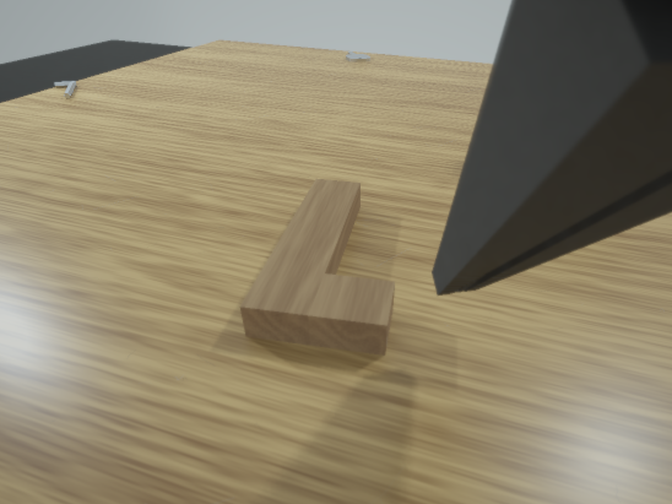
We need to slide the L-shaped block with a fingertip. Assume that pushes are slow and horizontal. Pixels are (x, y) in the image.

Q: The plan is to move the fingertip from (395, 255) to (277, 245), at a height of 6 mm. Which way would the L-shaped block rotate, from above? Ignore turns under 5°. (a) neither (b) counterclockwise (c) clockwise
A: b
